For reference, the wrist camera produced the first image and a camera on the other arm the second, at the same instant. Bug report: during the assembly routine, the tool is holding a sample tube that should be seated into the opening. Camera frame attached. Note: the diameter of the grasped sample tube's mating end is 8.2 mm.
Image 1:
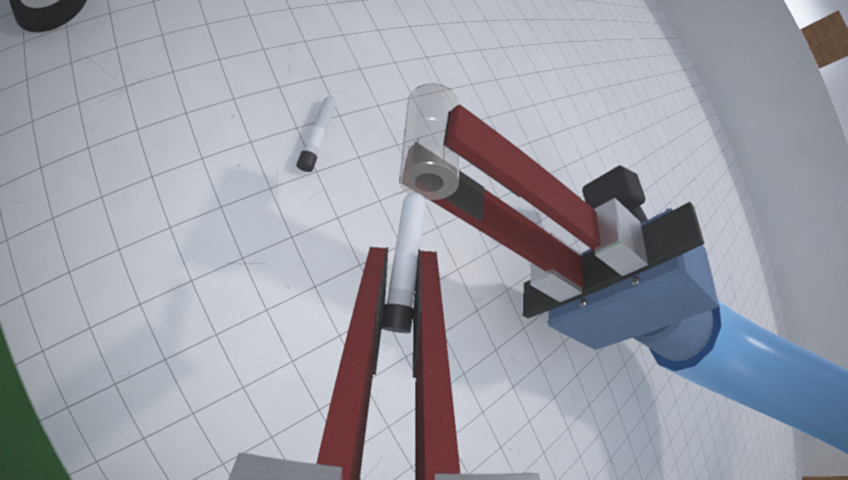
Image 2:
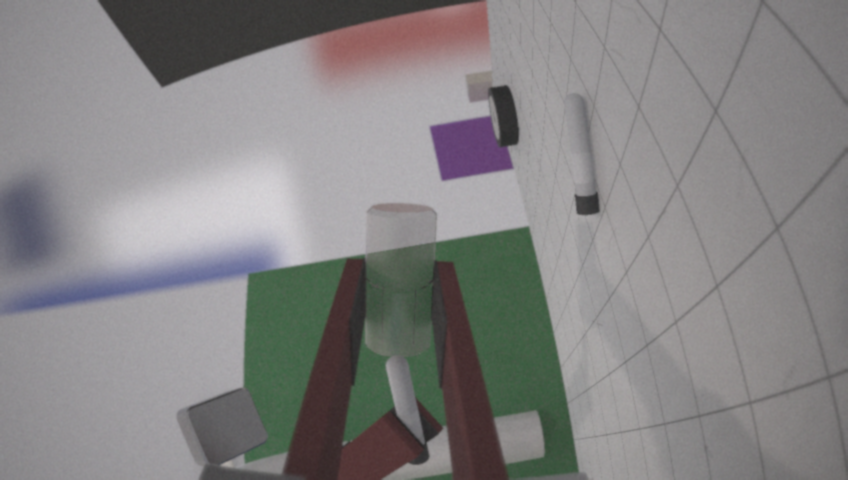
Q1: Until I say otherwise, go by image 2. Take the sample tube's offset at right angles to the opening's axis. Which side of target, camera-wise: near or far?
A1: Far.

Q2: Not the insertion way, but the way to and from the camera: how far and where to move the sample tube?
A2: 6 mm closer to the camera

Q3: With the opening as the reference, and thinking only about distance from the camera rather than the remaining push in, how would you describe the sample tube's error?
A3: Further from the camera than the target

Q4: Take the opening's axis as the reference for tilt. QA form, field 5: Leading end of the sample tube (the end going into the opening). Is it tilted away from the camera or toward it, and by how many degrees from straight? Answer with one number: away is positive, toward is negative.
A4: 3°

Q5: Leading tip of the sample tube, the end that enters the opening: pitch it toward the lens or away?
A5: Toward the lens

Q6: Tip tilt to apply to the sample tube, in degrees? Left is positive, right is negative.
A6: -12°

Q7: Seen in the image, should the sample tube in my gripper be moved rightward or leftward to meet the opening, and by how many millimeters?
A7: Rightward, 1 mm
